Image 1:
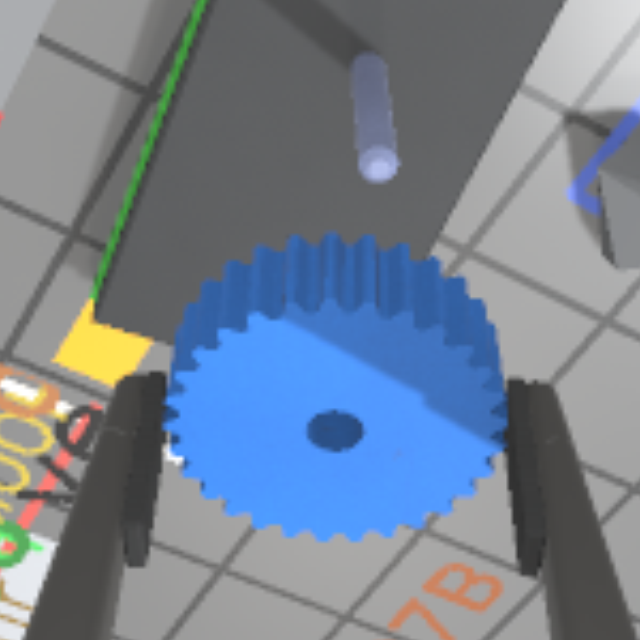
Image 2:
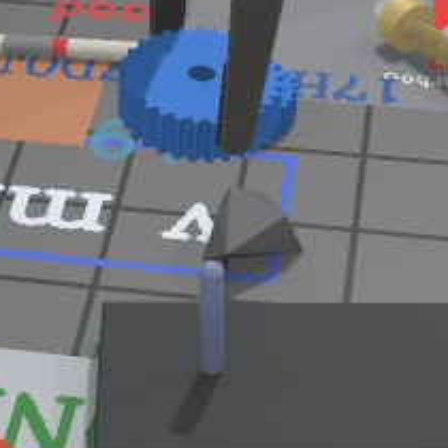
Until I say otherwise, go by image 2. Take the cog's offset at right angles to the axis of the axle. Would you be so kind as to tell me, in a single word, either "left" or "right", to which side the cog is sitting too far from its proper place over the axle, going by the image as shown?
left
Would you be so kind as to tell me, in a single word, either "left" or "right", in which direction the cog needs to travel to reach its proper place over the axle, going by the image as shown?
right
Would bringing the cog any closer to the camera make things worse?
Yes
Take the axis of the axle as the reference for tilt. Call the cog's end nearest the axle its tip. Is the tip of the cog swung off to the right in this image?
No.
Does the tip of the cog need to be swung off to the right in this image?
Yes.
